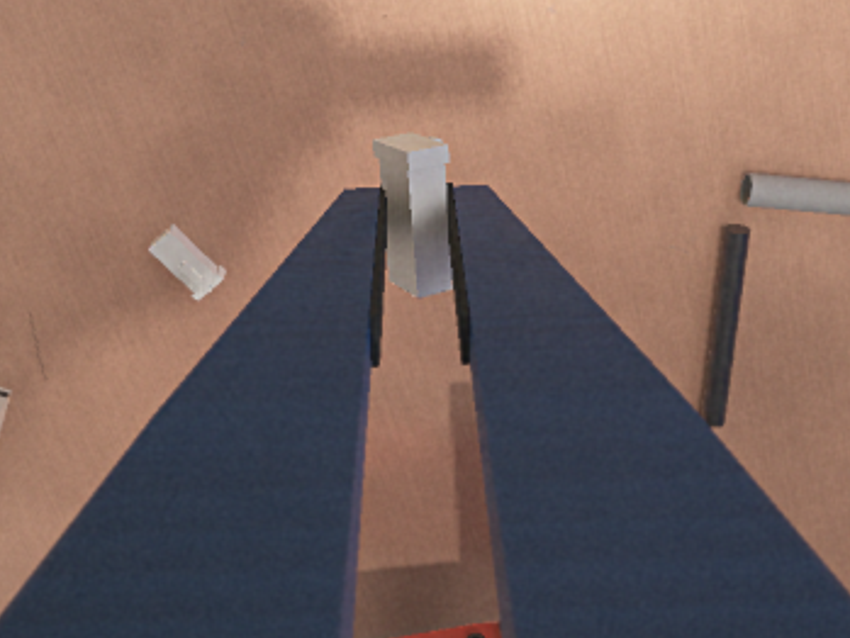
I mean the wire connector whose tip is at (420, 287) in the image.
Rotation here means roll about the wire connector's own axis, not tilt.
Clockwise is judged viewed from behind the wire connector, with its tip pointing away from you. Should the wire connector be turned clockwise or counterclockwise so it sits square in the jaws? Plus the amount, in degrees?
Clockwise, 28°
